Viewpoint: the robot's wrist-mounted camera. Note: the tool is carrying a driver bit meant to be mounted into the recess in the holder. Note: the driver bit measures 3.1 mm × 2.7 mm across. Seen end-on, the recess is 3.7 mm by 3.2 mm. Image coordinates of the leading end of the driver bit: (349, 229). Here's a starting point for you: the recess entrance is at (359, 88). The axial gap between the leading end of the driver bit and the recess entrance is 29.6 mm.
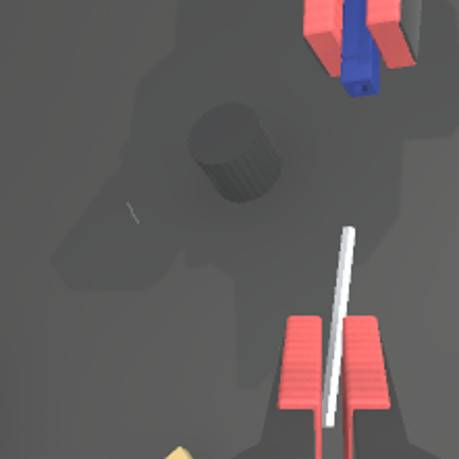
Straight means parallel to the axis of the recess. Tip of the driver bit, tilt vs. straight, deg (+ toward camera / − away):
-8°

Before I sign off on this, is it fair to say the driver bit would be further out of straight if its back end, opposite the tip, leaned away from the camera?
No

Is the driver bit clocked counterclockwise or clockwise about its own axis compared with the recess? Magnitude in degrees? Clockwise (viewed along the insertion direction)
Can't tell exactly from this view: somewhere between 68 degrees clockwise and 1 degree clockwise. I'd look again from closer, or from another side.

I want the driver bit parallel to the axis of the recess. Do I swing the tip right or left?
left

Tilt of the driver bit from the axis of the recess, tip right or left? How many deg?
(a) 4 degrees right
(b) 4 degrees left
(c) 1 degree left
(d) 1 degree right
a

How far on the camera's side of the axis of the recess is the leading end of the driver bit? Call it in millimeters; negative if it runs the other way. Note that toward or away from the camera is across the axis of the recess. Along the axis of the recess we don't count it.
-5.0

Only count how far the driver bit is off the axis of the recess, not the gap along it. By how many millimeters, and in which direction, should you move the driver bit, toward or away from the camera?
5.0 mm toward the camera

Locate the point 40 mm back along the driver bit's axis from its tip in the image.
(327, 415)

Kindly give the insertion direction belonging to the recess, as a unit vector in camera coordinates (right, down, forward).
[0.04, -0.98, 0.17]

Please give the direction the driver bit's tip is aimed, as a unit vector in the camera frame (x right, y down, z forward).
[0.11, -0.94, 0.31]

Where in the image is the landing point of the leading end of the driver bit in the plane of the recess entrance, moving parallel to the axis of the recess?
(354, 99)
